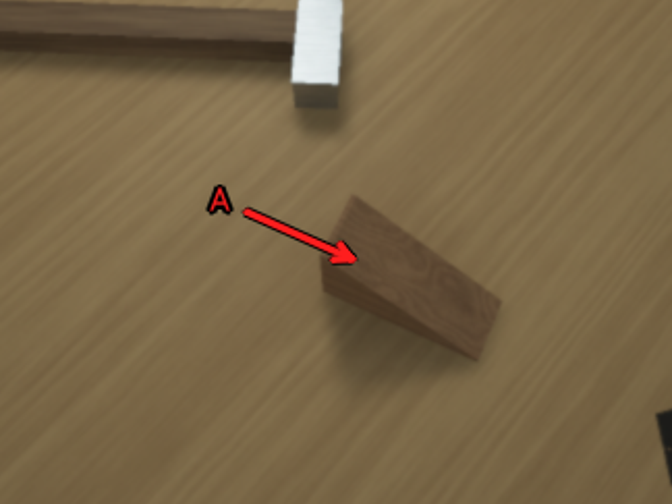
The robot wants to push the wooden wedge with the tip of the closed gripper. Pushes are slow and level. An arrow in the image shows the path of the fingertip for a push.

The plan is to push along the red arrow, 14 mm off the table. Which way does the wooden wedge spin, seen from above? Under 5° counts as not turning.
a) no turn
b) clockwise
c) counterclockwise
a
